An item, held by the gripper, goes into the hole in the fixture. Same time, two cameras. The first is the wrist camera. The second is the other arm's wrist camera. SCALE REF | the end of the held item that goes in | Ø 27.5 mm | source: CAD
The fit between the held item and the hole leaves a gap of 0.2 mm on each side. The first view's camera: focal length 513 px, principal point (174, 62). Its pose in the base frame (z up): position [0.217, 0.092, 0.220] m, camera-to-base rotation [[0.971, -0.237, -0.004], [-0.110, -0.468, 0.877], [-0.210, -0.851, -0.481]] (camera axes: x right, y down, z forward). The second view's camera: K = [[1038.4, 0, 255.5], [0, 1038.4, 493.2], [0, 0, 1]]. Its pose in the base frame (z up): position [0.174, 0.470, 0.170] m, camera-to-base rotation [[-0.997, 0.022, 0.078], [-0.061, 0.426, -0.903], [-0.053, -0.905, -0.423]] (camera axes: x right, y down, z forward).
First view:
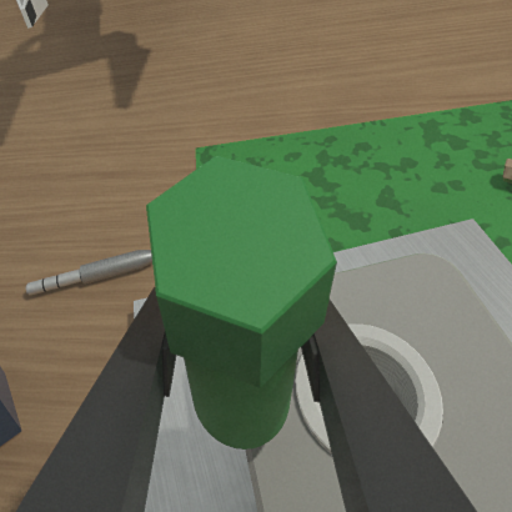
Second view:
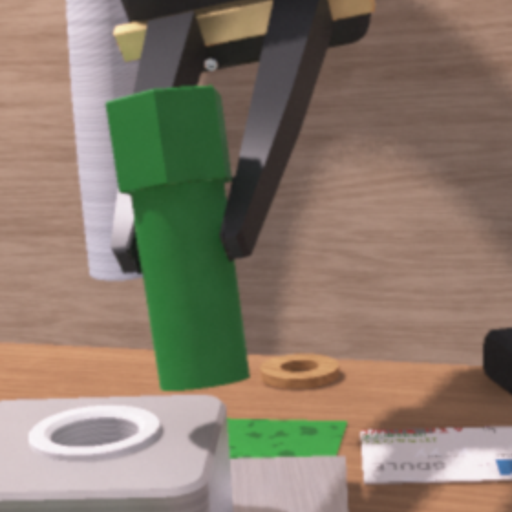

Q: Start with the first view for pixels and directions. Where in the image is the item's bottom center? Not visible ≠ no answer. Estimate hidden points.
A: (240, 389)
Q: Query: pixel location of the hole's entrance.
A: (365, 387)
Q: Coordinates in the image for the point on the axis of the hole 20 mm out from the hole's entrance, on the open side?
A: (363, 348)
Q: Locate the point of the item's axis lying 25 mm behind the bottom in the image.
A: (239, 355)
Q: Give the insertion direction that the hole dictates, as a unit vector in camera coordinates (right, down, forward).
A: [0.21, 0.85, 0.48]
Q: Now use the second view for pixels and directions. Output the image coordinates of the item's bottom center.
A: (205, 383)
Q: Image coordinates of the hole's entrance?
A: (94, 427)
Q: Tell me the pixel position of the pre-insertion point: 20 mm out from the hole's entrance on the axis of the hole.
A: (86, 366)
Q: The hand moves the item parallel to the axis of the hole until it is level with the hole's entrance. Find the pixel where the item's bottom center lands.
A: (208, 425)
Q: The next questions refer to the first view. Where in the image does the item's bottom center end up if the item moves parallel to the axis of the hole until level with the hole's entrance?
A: (247, 415)
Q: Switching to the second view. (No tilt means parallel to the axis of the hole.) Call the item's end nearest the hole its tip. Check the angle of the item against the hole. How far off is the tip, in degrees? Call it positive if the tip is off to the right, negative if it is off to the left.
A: +3°
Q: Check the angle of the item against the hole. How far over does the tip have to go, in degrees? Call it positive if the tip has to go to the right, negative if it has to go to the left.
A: -3°
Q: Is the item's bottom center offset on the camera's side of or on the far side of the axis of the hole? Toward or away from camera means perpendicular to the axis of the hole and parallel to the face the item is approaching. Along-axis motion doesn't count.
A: camera's side
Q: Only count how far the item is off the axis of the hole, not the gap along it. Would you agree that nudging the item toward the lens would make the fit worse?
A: Yes
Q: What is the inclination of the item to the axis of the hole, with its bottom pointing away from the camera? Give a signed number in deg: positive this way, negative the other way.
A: -12
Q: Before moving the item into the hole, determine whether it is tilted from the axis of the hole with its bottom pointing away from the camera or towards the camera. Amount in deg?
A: 12° towards
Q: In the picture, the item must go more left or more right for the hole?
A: More left
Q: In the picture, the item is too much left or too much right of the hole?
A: Too much right
